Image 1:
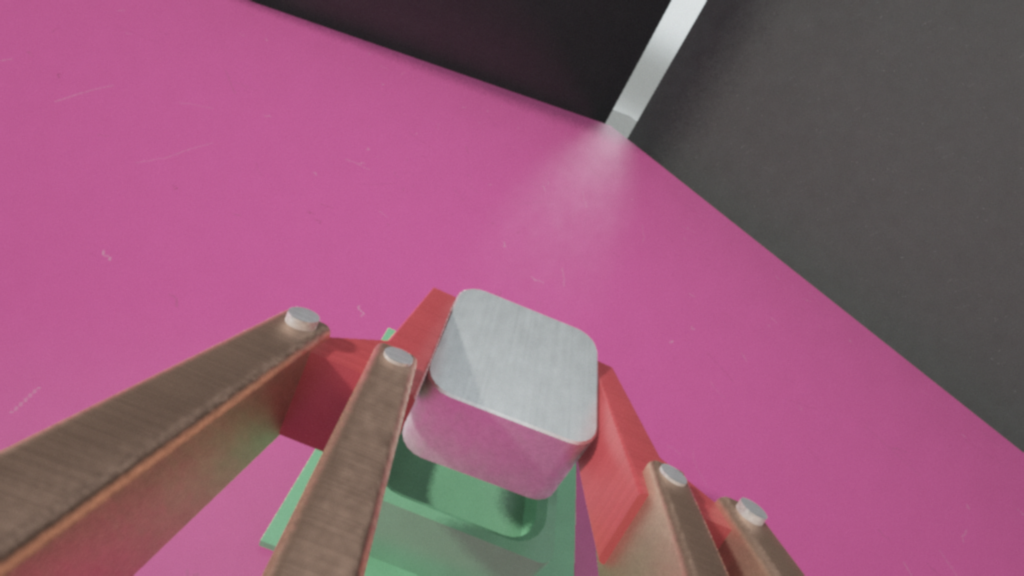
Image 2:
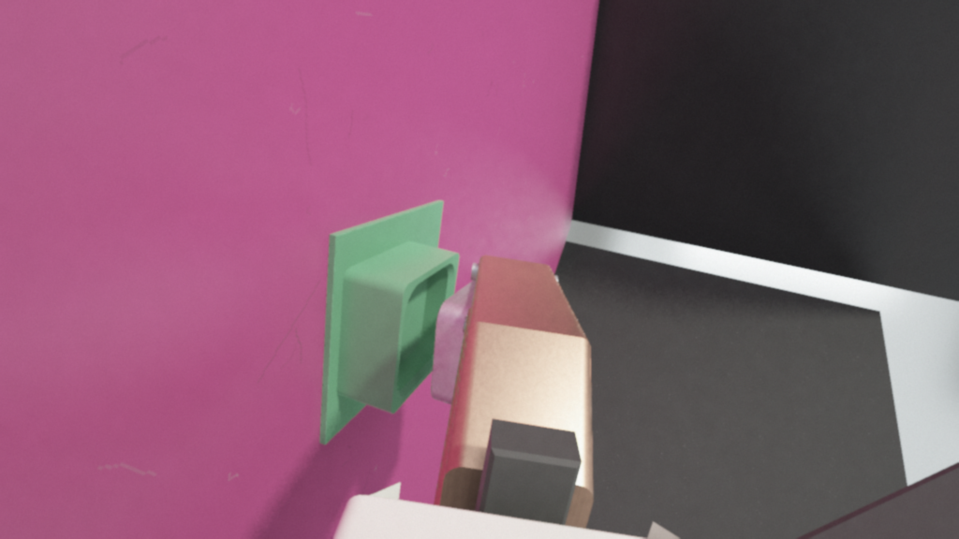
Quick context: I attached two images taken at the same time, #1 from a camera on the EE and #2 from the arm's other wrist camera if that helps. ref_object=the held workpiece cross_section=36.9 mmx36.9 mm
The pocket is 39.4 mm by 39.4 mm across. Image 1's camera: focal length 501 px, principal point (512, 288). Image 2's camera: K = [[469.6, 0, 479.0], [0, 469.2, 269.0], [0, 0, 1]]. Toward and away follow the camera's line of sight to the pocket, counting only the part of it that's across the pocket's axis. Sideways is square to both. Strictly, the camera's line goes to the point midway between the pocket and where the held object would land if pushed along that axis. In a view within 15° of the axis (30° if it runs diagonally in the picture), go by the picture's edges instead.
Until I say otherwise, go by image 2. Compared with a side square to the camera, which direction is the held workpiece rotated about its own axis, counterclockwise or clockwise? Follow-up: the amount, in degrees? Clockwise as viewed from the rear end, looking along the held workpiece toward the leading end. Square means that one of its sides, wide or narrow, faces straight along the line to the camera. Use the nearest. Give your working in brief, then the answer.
Across its leading end, its midline runs from (451, 379) to (460, 289)
Square to the camera, that would run from (442, 385) to (468, 288)
So it's rolled about 28° counterclockwise
Answer: 28° counterclockwise
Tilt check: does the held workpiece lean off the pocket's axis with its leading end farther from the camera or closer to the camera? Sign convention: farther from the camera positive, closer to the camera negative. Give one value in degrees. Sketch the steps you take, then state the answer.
Leading end at (455, 336)
10 mm back along its center line: (481, 342)
If it were straight, that would be at (481, 343)
The difference has a component of 0.4 px closer to the camera
At about 0.61 px/mm, that's 0.4 / 0.61 = 0.7 mm
Its rear end leans asin(0.7 / 10) = 4° that way, so its leading end points farther from the camera
Answer: 4
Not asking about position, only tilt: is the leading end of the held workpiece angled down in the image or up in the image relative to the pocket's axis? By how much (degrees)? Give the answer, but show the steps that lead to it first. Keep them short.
Leading end at (455, 336)
10 mm back along its center line: (481, 342)
If it were straight, that would be at (481, 343)
The difference has a component of 0.6 px up in the image
At about 2.83 px/mm, that's 0.6 / 2.83 = 0.2 mm
Its rear end leans asin(0.2 / 10) = 1° that way, so its leading end points down in the image
Answer: 1° down
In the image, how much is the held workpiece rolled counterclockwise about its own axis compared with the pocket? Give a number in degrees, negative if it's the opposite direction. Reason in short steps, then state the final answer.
Across its leading end, its midline runs from (451, 379) to (460, 289)
Matched to the pocket, that would run from (451, 379) to (460, 289)
So it's rolled about 0°
Answer: 0
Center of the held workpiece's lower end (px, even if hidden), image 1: (490, 415)
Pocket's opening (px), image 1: (473, 442)
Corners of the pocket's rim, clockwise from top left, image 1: (424, 363), (547, 417), (536, 542), (373, 476)
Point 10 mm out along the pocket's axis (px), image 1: (488, 417)
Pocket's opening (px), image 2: (428, 327)
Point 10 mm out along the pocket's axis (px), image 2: (453, 335)
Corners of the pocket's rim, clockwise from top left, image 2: (409, 295), (454, 264), (442, 352), (397, 400)
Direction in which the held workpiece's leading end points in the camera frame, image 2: [-0.93, -0.20, 0.32]
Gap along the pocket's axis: 11.1 mm
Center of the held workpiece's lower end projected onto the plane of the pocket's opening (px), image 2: (428, 327)
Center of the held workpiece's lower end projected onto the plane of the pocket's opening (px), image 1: (473, 442)
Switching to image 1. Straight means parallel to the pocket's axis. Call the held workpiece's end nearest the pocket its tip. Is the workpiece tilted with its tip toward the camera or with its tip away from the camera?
It's tilted 3° with its tip away from the camera.
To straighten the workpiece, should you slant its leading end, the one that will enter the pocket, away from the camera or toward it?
toward
